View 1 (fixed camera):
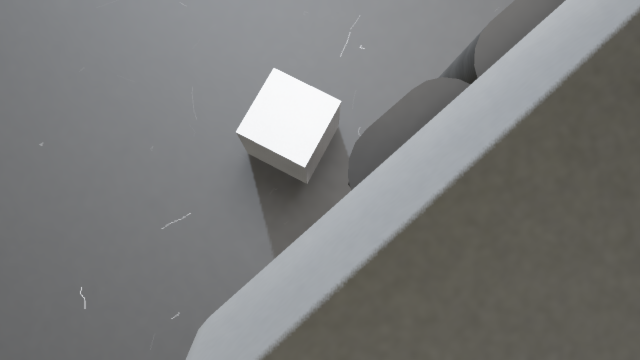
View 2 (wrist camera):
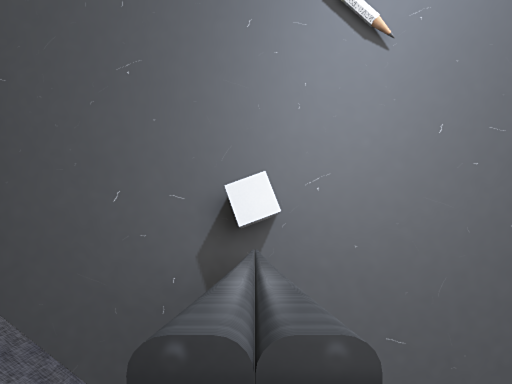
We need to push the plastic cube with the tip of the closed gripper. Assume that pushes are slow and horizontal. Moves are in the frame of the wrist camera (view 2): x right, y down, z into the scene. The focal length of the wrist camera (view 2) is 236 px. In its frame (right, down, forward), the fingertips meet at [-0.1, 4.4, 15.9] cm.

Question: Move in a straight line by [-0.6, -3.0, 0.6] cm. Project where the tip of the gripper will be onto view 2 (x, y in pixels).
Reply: [246, 212]

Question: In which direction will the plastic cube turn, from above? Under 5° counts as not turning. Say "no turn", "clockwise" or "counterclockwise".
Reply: clockwise

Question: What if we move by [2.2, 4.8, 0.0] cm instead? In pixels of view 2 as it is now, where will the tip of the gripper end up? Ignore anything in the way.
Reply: [287, 329]

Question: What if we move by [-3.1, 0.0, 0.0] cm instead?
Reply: [208, 257]

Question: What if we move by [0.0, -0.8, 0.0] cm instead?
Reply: [254, 245]
